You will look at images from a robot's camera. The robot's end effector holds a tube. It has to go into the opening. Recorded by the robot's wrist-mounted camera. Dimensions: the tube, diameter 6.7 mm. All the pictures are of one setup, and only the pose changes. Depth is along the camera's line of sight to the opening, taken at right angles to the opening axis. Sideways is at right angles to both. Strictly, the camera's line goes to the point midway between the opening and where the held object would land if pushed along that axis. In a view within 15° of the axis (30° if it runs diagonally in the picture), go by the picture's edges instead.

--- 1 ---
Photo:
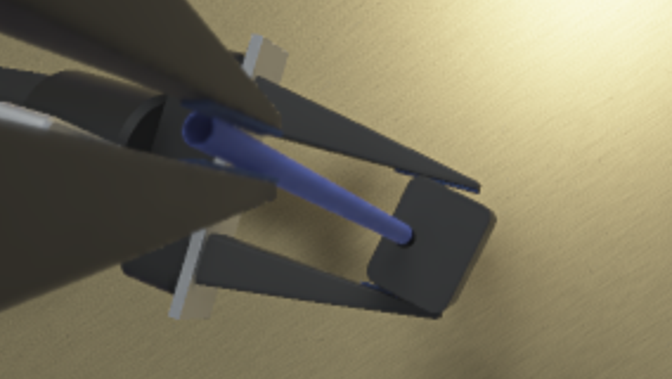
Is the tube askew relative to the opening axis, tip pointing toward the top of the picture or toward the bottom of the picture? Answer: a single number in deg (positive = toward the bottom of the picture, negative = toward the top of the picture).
8
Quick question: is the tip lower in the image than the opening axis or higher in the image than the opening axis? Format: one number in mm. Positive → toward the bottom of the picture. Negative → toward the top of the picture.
-1.2

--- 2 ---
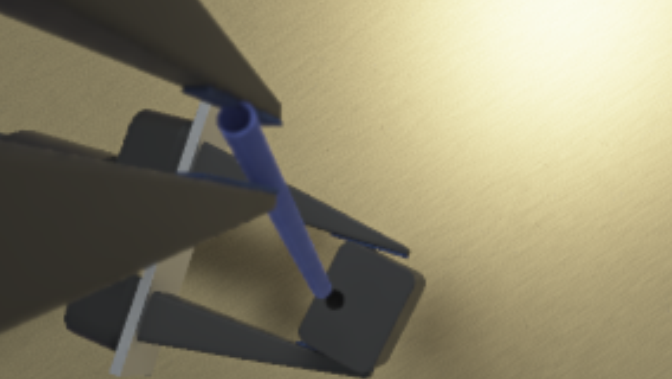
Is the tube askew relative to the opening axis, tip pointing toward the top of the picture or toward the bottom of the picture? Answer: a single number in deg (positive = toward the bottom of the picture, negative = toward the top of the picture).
13
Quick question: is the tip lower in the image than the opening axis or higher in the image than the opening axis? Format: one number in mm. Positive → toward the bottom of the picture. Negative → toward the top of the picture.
-4.0

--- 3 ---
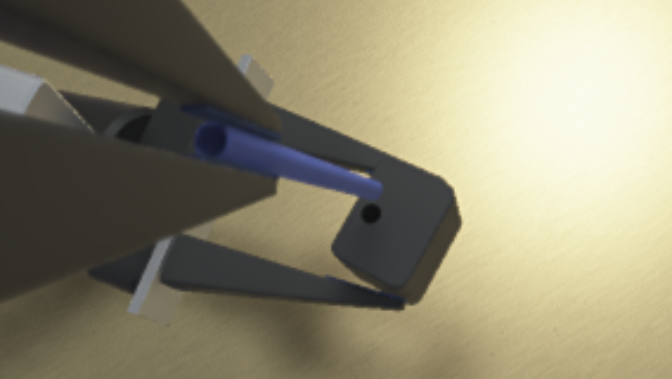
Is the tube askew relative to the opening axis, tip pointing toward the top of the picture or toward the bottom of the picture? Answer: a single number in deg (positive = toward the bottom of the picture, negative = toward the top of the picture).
-15
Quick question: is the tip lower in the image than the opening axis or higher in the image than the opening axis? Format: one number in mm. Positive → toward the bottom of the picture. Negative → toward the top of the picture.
-4.8

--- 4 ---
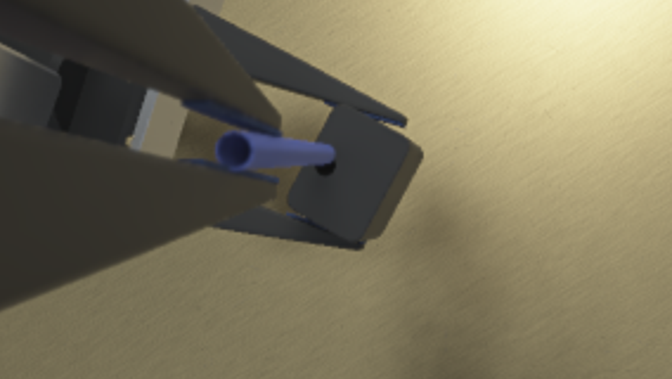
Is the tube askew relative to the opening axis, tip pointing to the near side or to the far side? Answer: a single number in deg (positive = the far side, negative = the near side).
9

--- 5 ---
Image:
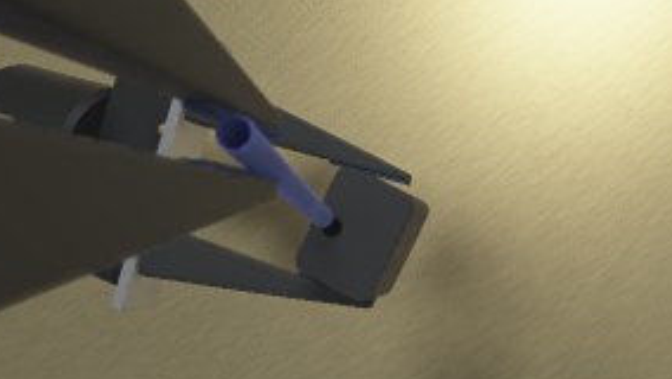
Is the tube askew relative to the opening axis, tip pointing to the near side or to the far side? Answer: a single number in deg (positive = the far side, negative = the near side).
9
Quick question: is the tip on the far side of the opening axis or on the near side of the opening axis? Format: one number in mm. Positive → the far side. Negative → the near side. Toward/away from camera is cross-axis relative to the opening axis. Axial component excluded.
1.4

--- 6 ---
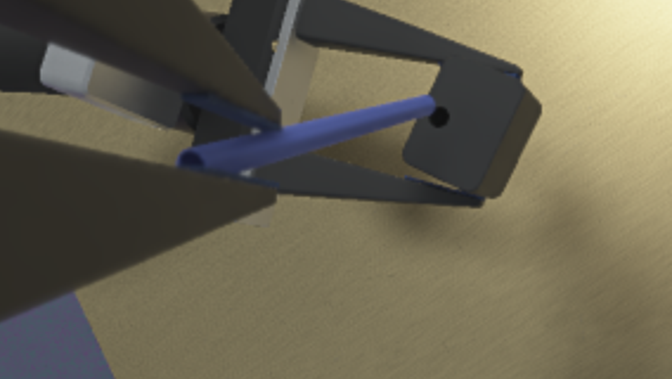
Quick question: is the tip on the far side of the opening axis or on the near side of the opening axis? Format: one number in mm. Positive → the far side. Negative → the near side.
0.9

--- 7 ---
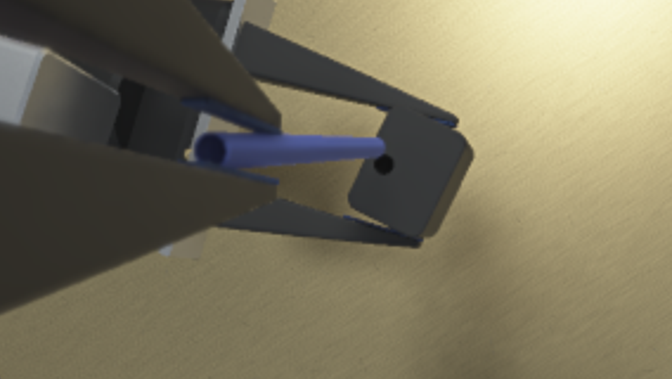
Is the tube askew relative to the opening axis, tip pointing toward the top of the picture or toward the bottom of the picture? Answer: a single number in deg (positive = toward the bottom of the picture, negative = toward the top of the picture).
-8
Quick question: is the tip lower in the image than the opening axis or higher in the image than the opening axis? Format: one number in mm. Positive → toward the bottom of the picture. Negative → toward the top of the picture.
-4.1

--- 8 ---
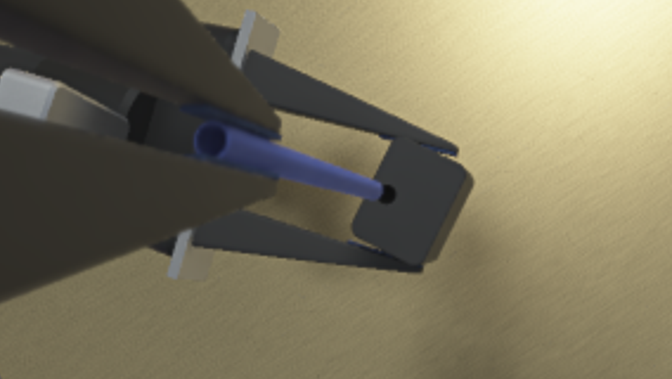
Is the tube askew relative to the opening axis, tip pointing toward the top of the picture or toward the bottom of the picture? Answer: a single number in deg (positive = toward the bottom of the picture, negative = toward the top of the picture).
0
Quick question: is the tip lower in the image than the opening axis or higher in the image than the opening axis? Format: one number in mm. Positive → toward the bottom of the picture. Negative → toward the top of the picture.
0.0
